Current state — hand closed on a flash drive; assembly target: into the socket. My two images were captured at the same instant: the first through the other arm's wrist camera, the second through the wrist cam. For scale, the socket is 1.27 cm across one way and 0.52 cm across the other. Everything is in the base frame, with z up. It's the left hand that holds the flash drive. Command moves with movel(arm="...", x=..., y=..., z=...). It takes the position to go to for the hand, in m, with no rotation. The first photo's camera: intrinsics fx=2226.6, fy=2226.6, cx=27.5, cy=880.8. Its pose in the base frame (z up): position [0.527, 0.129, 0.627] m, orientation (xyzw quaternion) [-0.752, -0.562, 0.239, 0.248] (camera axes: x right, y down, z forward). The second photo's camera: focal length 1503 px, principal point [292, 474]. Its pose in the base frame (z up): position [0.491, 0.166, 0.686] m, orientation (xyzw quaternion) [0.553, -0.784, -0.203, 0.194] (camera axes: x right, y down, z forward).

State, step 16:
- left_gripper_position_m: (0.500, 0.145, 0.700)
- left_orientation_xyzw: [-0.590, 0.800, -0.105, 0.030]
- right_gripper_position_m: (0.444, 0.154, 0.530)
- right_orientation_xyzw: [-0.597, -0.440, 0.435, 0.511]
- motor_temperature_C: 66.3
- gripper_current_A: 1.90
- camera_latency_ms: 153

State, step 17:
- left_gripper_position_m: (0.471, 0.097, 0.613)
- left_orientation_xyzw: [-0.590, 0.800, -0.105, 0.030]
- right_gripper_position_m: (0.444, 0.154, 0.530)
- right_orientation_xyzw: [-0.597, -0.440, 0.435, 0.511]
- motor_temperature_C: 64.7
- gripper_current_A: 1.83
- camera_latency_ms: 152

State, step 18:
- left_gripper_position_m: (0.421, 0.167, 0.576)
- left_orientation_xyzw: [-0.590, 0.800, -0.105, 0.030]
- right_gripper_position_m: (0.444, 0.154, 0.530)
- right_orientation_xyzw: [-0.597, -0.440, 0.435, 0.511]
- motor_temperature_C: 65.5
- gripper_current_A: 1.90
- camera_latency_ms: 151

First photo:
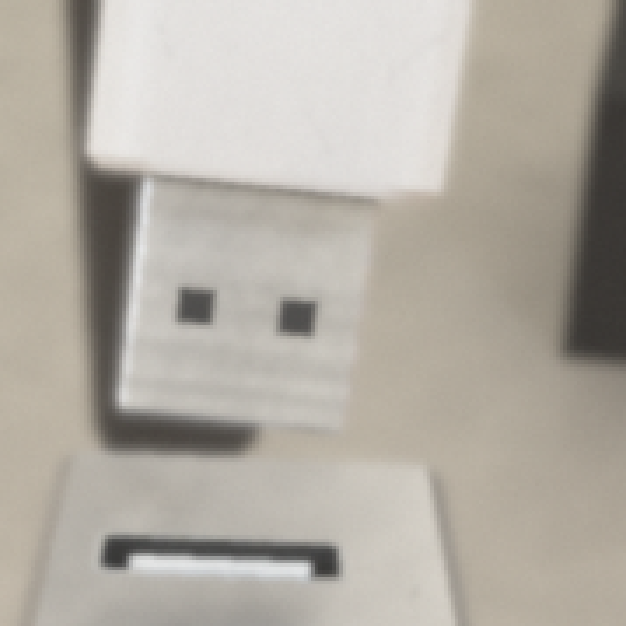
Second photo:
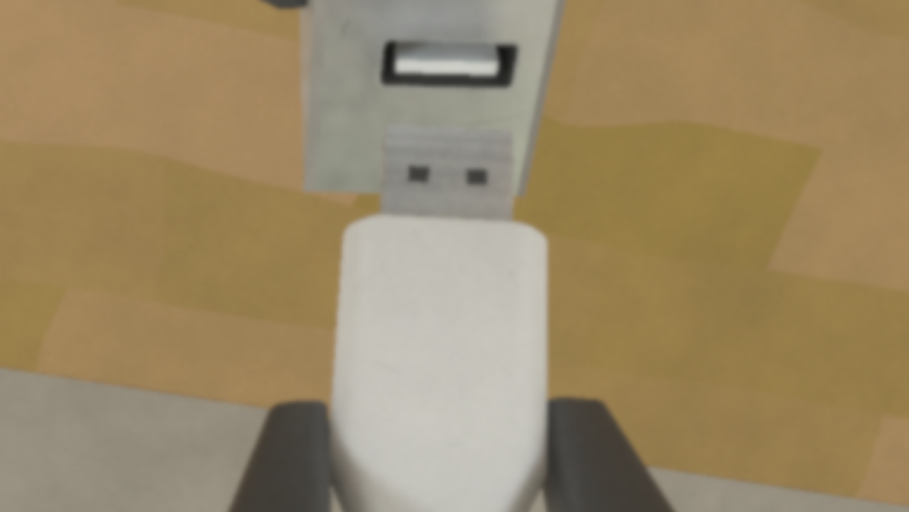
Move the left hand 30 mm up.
movel(arm="left", x=0.421, y=0.167, z=0.606)

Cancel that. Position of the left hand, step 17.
(0.471, 0.097, 0.613)

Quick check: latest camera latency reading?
151 ms

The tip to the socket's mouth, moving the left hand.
movel(arm="left", x=0.426, y=0.165, z=0.571)
